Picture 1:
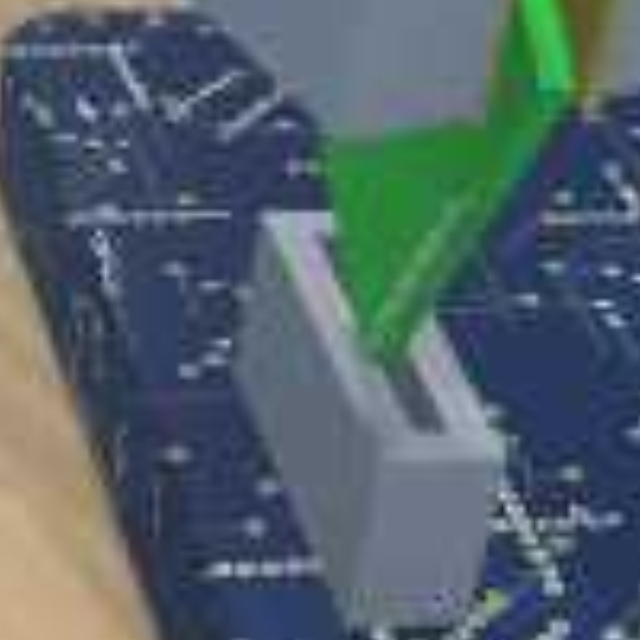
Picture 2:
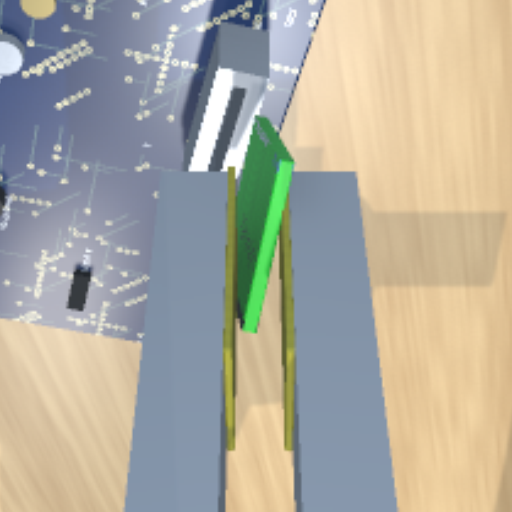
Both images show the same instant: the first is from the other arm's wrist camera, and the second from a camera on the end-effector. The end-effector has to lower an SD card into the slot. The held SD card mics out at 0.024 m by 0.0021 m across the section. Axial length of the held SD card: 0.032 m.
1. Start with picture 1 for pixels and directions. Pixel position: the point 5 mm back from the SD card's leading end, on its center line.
(369, 162)

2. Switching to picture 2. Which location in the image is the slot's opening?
(222, 143)

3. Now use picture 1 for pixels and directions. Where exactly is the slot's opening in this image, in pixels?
(378, 327)

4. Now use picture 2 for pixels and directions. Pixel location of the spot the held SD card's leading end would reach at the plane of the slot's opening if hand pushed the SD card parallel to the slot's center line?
(245, 148)

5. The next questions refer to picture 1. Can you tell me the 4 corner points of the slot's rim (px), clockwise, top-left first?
(313, 232), (346, 231), (450, 431), (413, 433)

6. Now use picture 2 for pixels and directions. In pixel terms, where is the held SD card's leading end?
(245, 186)

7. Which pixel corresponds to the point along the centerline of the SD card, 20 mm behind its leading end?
(258, 222)

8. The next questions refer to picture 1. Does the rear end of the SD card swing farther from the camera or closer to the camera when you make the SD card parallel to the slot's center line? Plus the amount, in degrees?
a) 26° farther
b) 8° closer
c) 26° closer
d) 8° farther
a

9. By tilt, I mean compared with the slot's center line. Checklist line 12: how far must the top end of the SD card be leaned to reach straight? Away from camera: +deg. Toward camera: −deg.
26°

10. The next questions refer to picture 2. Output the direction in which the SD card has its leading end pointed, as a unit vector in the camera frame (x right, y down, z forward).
[-0.05, -0.17, 0.98]

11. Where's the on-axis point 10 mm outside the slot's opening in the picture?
(221, 182)

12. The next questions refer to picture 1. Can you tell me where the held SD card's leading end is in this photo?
(346, 203)

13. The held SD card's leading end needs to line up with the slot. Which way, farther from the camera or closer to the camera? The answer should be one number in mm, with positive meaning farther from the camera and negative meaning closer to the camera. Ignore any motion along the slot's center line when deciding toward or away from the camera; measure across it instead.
1.5

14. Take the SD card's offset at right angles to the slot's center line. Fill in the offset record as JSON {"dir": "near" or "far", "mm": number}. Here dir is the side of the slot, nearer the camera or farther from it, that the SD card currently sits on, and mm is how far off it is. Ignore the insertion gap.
{"dir": "near", "mm": 1.5}

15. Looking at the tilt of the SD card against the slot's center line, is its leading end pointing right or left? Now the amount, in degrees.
11° left

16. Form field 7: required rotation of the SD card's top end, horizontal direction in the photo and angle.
Left, 11°

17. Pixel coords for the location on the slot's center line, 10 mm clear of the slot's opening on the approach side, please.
(405, 200)

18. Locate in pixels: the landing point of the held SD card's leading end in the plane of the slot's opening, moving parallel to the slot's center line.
(321, 329)

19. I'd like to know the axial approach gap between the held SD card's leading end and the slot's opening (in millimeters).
9.8

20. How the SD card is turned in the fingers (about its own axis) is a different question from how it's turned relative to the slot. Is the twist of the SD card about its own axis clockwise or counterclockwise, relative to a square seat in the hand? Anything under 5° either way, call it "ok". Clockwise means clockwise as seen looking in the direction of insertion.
Clockwise
